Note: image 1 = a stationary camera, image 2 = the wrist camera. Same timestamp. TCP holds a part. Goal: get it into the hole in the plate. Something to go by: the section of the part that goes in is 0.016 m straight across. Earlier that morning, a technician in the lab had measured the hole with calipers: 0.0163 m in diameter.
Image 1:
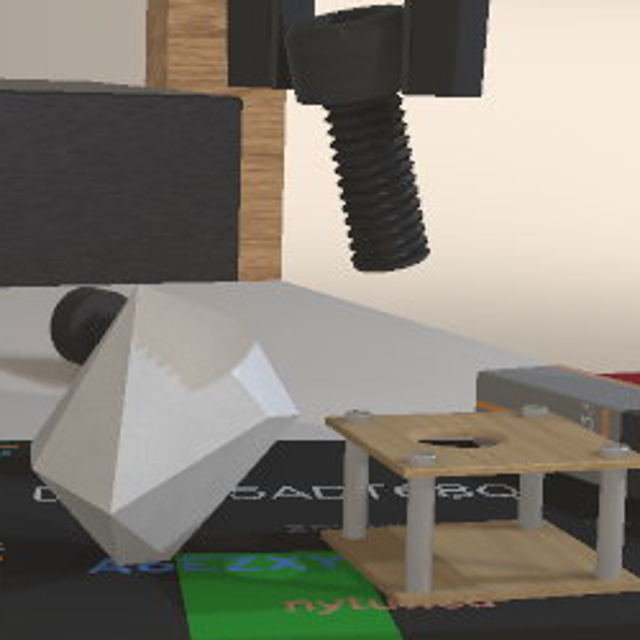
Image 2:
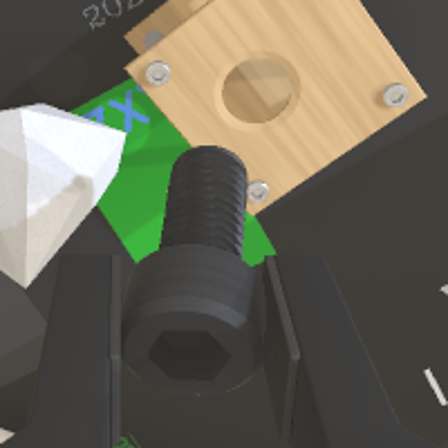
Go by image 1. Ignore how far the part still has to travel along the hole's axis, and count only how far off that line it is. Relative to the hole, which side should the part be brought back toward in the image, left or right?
Right

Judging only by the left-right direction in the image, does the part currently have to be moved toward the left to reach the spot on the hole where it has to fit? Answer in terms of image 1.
No

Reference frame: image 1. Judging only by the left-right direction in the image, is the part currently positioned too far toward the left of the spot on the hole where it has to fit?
Yes

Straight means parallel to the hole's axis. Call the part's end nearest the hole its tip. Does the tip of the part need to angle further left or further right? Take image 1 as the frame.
Further left

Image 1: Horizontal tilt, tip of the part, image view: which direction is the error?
Right

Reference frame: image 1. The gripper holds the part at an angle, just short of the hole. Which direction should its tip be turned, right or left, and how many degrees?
Left, 12 degrees

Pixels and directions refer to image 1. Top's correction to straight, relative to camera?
10° away from the camera.
